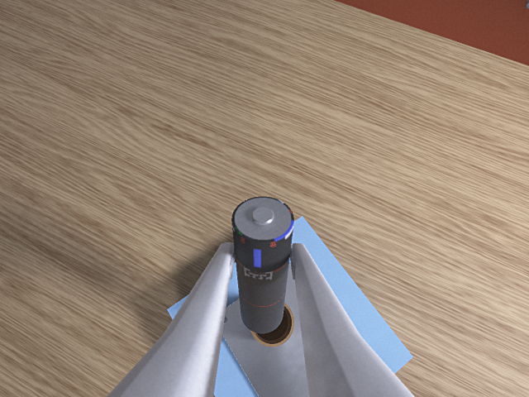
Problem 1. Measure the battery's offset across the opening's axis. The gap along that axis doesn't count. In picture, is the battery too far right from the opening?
No

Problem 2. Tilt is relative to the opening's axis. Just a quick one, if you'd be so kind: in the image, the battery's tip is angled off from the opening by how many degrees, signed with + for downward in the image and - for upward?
+24°

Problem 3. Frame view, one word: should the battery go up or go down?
down

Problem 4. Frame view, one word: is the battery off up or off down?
up
